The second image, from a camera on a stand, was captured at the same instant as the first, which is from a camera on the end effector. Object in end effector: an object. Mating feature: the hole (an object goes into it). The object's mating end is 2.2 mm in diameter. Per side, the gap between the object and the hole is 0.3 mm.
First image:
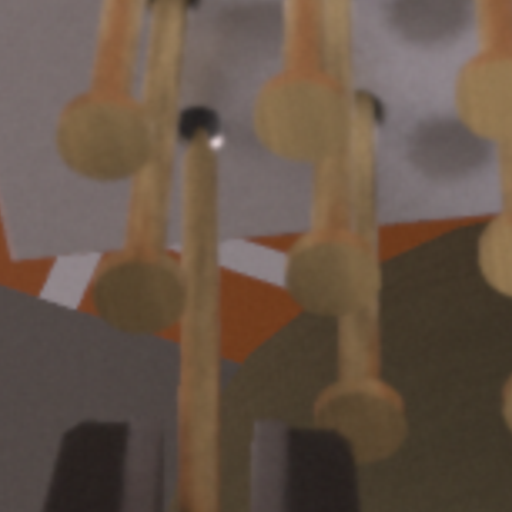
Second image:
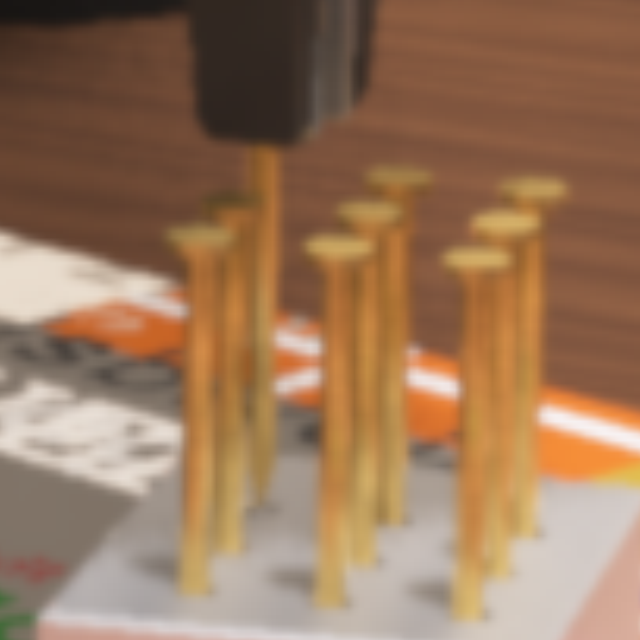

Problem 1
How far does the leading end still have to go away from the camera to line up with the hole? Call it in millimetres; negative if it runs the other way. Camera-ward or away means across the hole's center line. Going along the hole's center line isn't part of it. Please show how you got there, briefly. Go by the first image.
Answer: The first image: leading end at [200, 127], hole at [199, 128]
The second image: leading end at [260, 506], hole at [258, 508]
Let g be the gap along the axis, d the offset away from the first image's camera, and s the offset to the right in the first image
s ≈ 0.1 mm
In the first image it looks 0.0 mm out along the axis: 0.62 g + 0.78 d = 0.0
In the second image it looks 0.1 mm out along the axis: 0.95 g + 0.13 d - 0.27 s = 0.1
Solving: g = 0.2 mm, d = -0.1 mm
Answer: +0.1
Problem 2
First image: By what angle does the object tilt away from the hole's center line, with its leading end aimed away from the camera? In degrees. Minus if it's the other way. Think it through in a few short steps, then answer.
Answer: If it were straight, the object would be seen about 39° from end-on
It's seen about 38° from end-on
Its back end leans 39 - 38 = 1° closer to the camera, so its leading end points farther from the camera
Answer: +1
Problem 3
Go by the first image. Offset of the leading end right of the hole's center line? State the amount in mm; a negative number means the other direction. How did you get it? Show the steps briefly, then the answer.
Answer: Leading end at [200, 127], hole at [199, 128]
Gap along the axis ≈ 0.2 mm
Pushed straight in, it lands at [200, 126]
Its miss has a component of 1.3 px right
Scale that way ≈ 16.04 px/mm
Offset = 1.3 / 16.04 = 0.1 mm
Answer: +0.1
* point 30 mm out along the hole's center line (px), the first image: [167, 505]
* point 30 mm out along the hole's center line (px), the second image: [266, 111]
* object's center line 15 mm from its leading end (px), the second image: [262, 313]
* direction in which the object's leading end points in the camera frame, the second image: [-0.01, 0.94, 0.35]
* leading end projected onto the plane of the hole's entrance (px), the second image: [260, 508]
